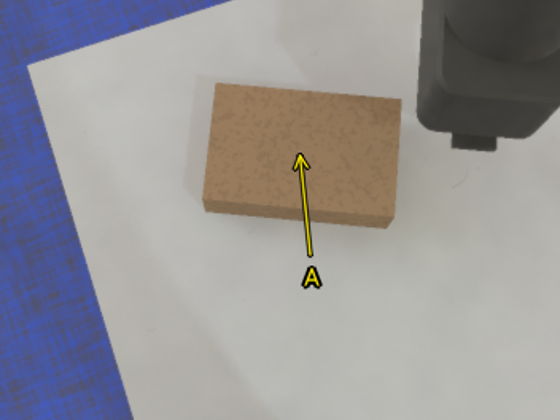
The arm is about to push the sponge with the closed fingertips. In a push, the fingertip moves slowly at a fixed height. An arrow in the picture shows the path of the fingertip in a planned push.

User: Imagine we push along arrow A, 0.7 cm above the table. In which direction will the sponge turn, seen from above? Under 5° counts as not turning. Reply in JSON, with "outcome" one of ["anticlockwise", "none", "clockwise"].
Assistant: {"outcome": "none"}
